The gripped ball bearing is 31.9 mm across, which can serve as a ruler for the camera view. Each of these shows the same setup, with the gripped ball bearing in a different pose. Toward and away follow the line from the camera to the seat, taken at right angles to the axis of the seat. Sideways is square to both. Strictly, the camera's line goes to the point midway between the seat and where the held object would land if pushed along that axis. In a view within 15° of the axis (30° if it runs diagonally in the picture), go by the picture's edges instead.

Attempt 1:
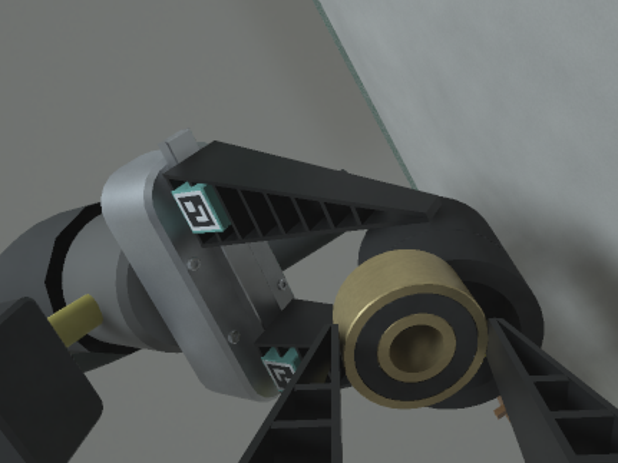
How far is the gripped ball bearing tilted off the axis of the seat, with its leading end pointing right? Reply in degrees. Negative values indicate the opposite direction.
-7.6
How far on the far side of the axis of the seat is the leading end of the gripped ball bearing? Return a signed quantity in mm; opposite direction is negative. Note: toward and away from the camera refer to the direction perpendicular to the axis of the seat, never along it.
-13.9
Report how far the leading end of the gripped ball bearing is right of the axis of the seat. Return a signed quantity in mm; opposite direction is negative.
-11.0
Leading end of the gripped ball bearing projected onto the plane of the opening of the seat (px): (397,303)

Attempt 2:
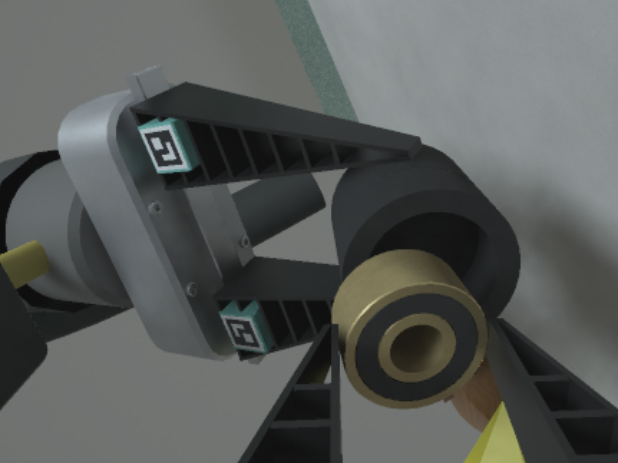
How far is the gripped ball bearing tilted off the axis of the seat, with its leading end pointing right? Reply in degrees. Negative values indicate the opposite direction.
-5.0
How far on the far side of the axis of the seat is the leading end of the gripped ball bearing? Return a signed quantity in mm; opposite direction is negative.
+2.3
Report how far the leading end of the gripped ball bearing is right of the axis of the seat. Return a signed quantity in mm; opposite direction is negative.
-10.7
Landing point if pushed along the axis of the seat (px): (393,296)

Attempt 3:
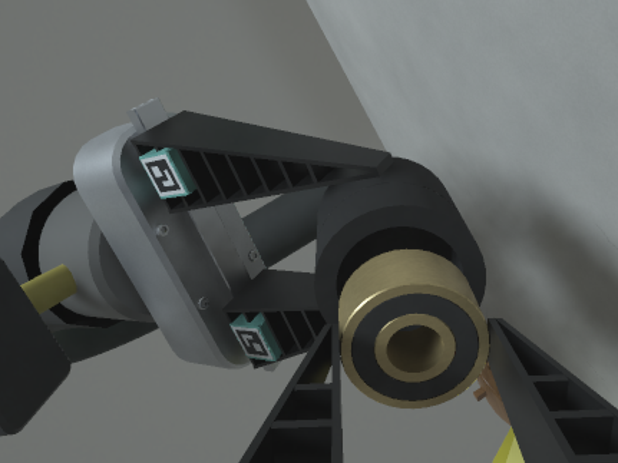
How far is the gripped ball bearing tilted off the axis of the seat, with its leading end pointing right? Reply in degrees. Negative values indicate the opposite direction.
0.0
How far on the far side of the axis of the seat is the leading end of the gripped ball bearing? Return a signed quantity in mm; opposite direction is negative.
0.0
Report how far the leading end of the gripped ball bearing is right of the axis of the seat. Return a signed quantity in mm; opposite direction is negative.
0.0
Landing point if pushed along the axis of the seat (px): (400,284)

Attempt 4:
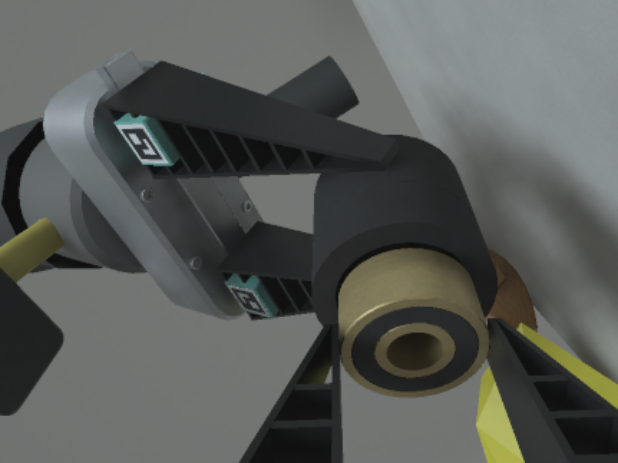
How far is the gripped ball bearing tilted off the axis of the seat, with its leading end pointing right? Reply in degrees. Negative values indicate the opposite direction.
0.0
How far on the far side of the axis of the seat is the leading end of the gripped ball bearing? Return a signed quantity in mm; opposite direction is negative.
-0.2
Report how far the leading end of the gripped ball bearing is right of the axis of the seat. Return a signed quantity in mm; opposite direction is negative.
+0.2
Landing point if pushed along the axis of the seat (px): (405,294)

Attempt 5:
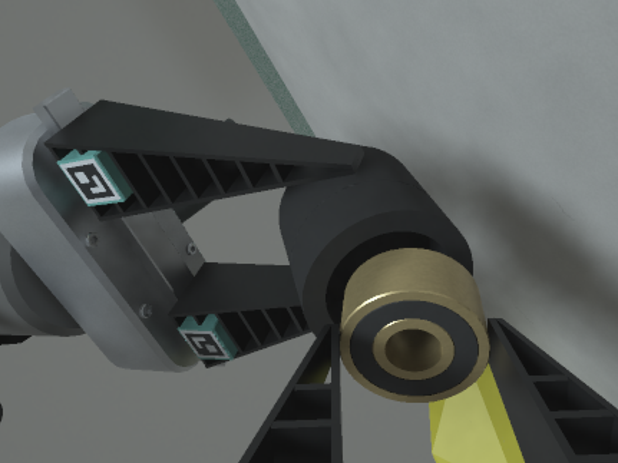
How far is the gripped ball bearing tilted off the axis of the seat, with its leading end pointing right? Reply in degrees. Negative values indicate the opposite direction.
+17.8
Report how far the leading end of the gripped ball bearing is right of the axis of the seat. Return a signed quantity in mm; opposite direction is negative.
+2.6
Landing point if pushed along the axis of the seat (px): (401,286)

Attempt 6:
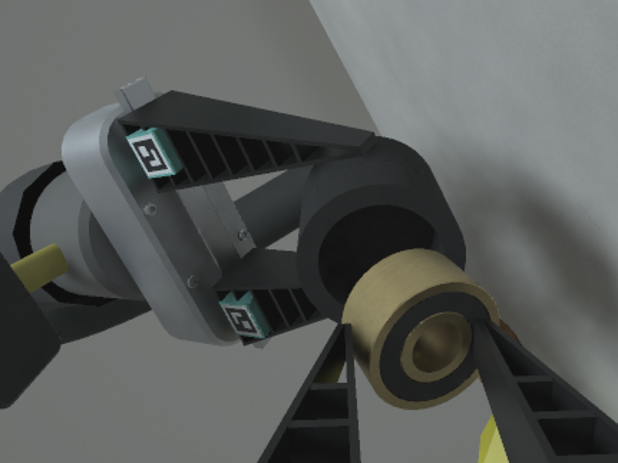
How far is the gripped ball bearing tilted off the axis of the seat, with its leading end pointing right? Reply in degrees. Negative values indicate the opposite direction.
-19.9
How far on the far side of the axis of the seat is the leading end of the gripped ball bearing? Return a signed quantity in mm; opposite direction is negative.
+4.5
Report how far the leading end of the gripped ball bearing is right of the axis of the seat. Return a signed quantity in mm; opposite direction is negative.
+3.5
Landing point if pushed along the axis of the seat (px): (397,274)

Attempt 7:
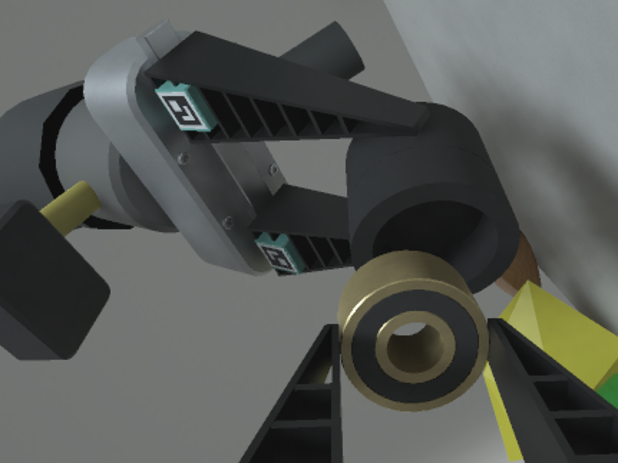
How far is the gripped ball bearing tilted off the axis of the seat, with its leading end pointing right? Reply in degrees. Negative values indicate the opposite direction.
-4.9
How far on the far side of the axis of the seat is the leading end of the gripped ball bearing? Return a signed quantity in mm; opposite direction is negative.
+0.4
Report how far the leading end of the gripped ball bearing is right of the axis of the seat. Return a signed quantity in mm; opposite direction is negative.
-10.3
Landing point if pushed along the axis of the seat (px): (396,256)

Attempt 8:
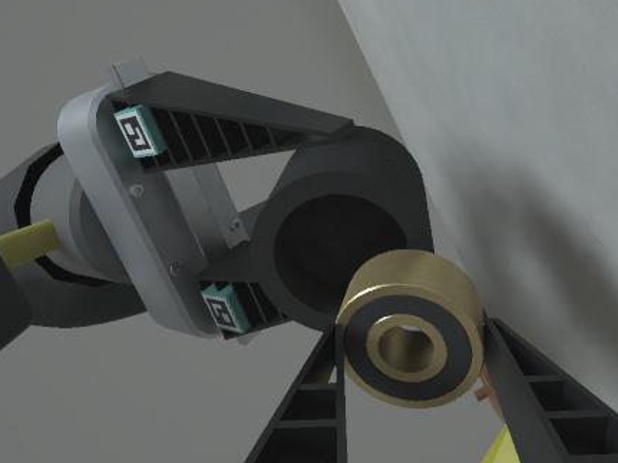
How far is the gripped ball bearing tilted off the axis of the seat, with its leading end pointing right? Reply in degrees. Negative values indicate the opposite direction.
+7.3
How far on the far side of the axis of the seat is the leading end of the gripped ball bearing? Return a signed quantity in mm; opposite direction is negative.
+10.4
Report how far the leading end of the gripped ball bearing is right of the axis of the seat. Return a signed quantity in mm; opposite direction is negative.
+17.6
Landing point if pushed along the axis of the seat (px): (412,300)
